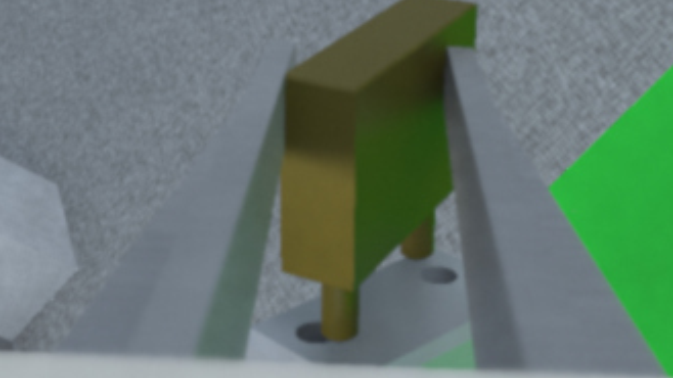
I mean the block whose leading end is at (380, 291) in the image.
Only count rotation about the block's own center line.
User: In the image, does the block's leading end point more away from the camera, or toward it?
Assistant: away
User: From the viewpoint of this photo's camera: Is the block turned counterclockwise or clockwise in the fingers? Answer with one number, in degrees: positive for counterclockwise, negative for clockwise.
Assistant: -25.9
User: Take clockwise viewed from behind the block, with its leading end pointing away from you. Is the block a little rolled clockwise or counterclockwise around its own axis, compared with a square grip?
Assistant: clockwise
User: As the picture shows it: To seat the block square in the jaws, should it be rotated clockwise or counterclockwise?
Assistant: counterclockwise
